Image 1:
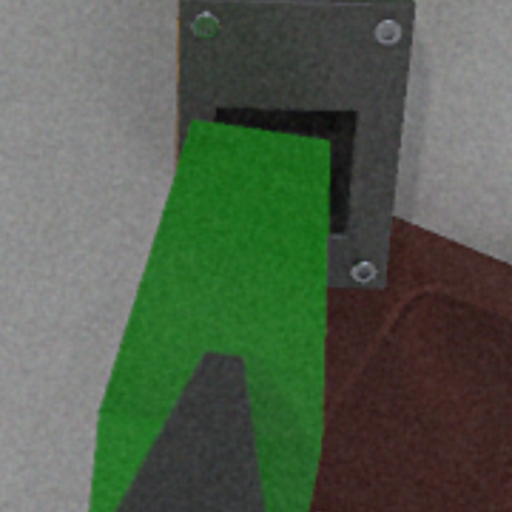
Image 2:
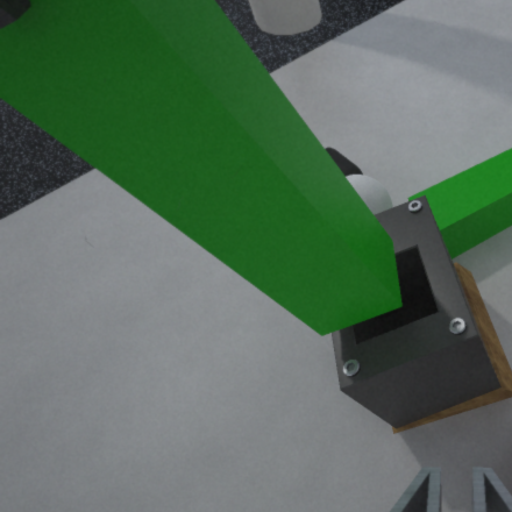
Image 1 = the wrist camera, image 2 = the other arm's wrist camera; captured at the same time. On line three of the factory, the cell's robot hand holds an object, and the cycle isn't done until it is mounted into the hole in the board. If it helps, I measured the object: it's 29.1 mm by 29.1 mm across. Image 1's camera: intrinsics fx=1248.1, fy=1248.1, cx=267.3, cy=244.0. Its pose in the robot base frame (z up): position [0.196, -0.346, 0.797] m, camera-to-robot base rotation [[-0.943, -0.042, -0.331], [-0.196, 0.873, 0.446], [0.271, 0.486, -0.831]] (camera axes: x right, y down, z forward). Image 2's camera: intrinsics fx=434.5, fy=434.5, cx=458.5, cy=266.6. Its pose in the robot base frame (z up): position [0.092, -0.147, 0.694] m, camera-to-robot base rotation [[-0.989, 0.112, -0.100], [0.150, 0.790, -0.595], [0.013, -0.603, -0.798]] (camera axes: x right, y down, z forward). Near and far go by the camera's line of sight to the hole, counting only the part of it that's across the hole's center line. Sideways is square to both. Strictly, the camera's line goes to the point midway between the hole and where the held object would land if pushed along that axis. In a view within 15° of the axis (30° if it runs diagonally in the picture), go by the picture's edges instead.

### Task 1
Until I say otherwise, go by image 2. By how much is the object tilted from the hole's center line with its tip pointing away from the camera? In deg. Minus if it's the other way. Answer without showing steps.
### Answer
-5
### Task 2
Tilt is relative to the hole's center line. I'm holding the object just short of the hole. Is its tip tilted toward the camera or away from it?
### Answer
Toward the camera.
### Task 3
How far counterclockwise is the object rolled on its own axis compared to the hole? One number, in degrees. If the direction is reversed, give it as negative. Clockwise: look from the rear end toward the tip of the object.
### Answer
-5
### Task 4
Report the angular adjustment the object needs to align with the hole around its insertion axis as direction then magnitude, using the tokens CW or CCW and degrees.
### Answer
CCW 5
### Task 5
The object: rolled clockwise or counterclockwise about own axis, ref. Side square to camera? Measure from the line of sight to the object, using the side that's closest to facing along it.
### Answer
Clockwise
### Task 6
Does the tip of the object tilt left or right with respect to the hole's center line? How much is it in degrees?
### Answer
Right, 4°
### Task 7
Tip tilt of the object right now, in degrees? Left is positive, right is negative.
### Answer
-4°
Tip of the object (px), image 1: (252,193)
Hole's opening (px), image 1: (282,174)
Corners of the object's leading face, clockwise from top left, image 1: (192,119), (330,140), (308,264), (177,243)
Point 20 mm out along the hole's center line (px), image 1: (287,217)
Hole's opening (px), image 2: (387,292)
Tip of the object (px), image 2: (358,286)
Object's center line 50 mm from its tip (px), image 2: (261,186)
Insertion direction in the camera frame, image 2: [0.21, 0.53, 0.82]
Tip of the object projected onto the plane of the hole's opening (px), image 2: (369,299)
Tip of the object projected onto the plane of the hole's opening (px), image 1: (250,173)
